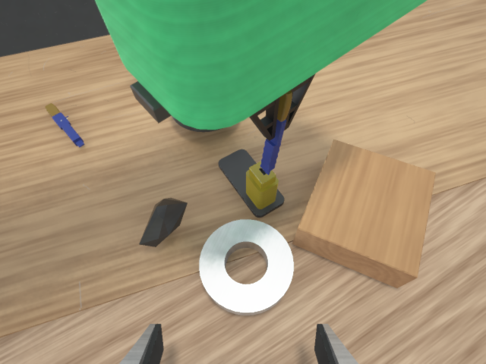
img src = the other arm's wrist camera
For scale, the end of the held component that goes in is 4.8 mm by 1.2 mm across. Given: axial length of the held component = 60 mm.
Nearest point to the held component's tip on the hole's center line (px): (263, 166)

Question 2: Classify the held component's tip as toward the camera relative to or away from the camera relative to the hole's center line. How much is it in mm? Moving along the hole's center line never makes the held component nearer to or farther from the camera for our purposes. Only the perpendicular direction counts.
3.9 mm toward

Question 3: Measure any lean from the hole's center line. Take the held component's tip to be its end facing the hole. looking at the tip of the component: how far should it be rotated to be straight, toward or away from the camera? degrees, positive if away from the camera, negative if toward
+3°

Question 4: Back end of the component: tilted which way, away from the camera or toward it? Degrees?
Away from the camera, 3°
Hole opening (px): (262, 171)
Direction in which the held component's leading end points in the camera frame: [-0.06, 0.54, 0.84]

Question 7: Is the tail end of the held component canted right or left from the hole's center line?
Right

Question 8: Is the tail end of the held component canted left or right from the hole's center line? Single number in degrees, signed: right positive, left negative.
+4
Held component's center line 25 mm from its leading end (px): (272, 144)

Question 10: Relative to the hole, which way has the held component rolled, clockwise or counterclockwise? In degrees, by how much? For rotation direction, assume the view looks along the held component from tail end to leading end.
Unclear from this view: somewhere between 23° clockwise and 14° counterclockwise. I'd look again from closer, or from another side.
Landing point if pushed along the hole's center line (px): (265, 176)

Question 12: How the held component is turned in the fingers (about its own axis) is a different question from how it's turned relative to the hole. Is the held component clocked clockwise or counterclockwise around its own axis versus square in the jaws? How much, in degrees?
Unclear from this view: somewhere between 27° clockwise and 10° counterclockwise. A closer look or another angle would help.
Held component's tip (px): (266, 172)

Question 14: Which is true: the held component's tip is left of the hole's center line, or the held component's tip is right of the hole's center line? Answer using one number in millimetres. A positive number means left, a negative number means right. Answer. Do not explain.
-2.3

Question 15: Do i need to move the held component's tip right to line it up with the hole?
No
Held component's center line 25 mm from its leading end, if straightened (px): (268, 145)

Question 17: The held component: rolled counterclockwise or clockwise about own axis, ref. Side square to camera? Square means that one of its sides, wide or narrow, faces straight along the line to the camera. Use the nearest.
Clockwise
